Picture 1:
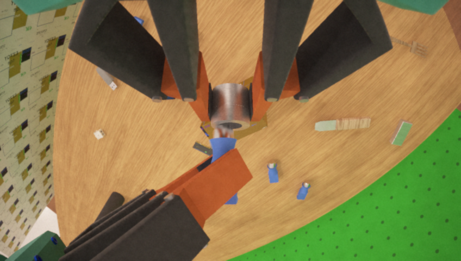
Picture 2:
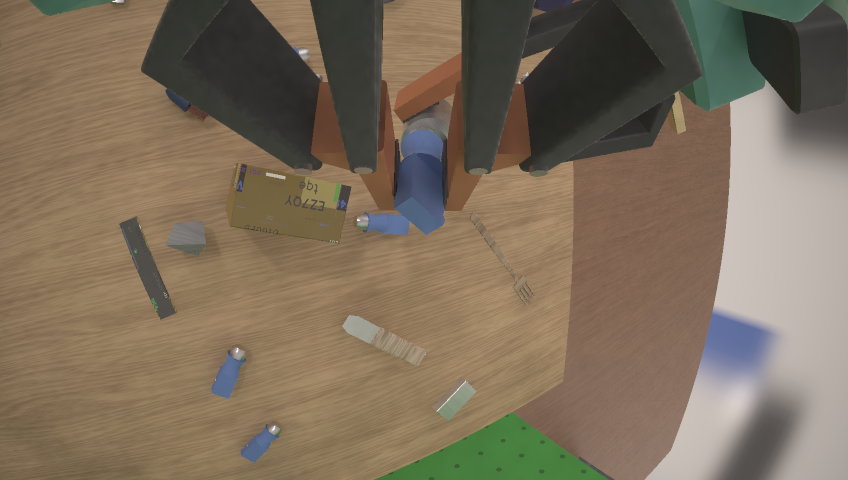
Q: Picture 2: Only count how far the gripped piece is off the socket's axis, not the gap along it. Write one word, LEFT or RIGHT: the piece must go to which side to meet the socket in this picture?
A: RIGHT
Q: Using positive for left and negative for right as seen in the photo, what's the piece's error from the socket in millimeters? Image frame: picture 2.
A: +3 mm
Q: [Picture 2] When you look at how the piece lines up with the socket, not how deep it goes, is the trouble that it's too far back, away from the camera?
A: No
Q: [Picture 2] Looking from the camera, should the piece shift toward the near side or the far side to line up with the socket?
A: Far side
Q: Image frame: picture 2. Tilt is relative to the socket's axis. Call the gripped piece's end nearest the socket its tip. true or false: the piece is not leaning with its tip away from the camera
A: true
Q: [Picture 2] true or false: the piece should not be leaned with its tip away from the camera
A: false
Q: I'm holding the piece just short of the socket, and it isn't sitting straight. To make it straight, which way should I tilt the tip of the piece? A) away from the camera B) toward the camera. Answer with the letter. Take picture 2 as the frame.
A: A
